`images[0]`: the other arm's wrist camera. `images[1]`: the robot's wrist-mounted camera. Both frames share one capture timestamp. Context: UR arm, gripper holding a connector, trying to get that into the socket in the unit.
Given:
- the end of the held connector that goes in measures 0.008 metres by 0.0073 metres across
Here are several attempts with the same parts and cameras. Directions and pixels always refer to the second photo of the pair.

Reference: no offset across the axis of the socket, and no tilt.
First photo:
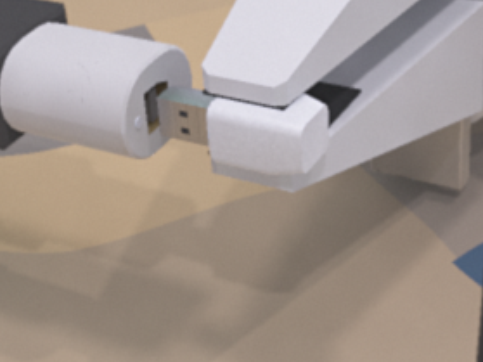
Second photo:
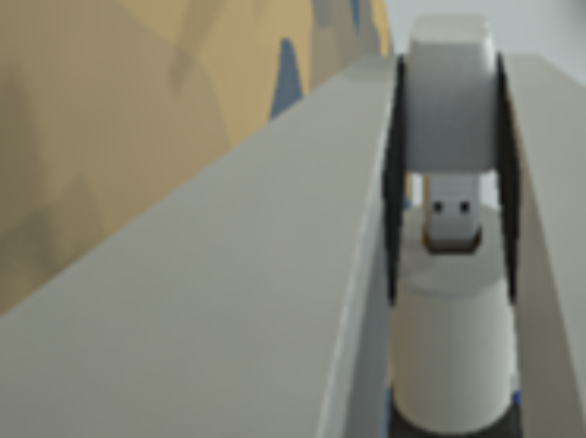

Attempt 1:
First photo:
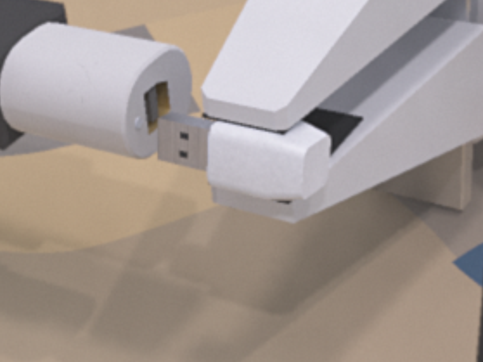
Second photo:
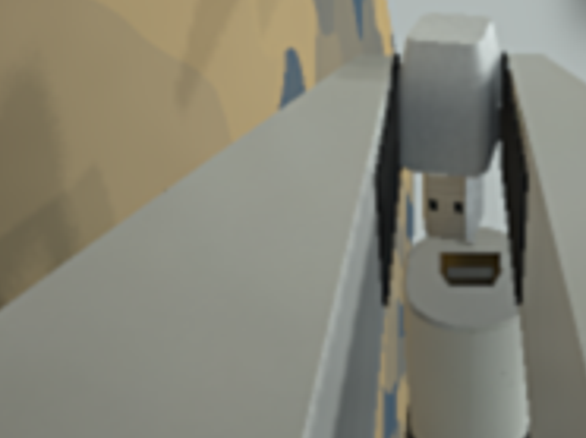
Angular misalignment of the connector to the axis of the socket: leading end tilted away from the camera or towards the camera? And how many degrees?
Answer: 0°

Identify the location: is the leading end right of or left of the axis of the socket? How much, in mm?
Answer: 2.7 mm left

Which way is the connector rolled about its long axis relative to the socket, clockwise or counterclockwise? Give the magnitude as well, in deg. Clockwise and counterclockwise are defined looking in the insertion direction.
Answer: 12° clockwise
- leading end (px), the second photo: (451, 225)
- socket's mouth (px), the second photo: (470, 268)
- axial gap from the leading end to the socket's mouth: 4.5 mm

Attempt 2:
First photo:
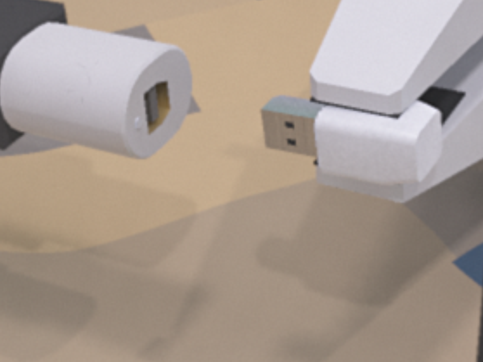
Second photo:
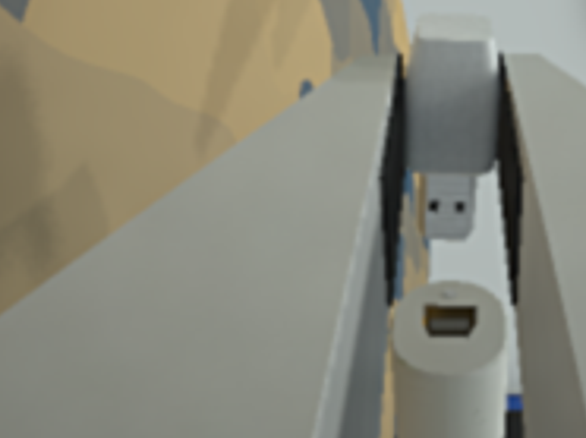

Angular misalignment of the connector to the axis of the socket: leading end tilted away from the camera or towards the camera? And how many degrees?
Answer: 1° towards

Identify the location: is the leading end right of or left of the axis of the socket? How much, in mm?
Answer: 0.5 mm left

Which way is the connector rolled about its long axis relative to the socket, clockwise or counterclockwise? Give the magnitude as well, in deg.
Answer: 2° counterclockwise
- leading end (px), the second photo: (445, 226)
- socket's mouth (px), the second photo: (449, 321)
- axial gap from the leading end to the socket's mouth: 21.8 mm
